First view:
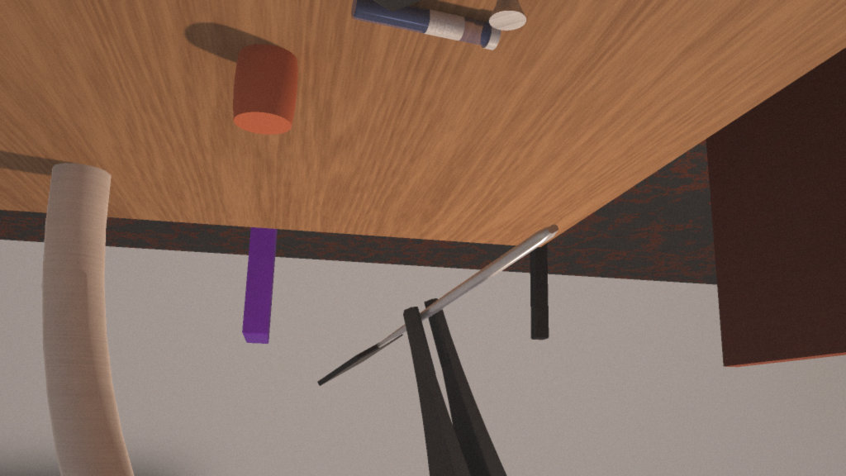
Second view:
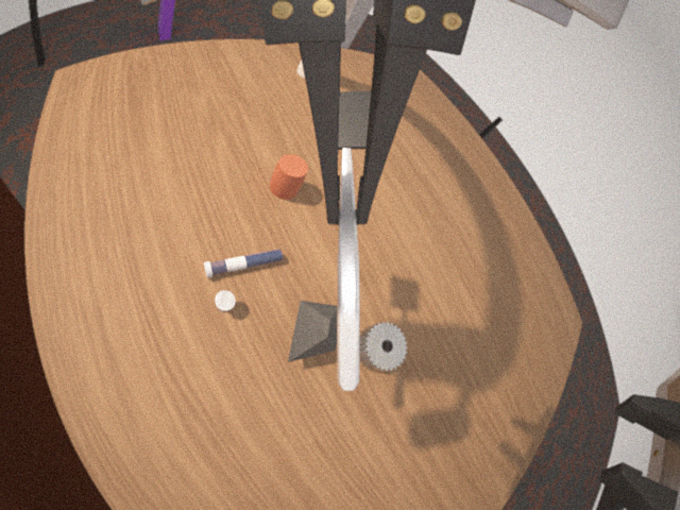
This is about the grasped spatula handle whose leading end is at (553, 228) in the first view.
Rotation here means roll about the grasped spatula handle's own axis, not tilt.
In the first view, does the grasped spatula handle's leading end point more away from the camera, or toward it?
Toward
